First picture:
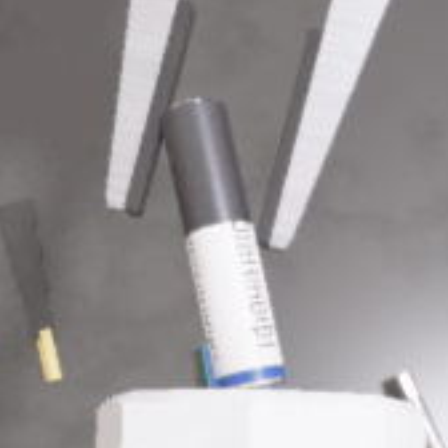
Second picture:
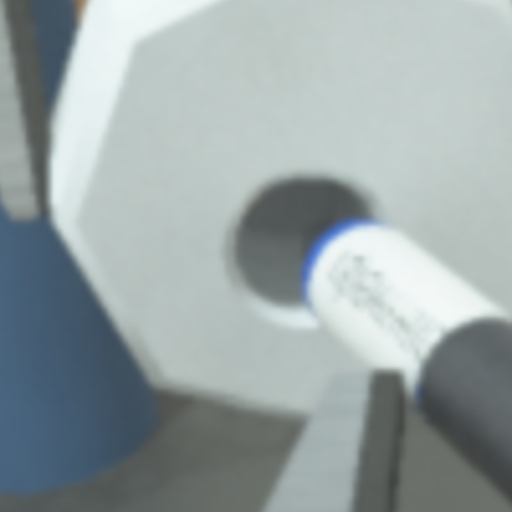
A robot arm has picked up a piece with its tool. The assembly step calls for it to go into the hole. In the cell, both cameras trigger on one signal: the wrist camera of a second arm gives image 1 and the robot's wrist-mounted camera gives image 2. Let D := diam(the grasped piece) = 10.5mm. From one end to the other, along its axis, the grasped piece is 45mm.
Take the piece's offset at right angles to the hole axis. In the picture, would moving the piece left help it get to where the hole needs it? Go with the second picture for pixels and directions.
Yes
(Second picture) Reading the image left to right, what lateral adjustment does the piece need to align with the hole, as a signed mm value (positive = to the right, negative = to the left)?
-3.0 mm
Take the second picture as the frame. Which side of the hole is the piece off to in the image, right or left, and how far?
Right, 3.0 mm
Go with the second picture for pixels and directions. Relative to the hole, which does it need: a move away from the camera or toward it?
toward
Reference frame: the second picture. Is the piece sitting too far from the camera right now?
Yes
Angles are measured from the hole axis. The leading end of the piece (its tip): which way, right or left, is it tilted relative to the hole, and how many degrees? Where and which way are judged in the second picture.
Left, 13°
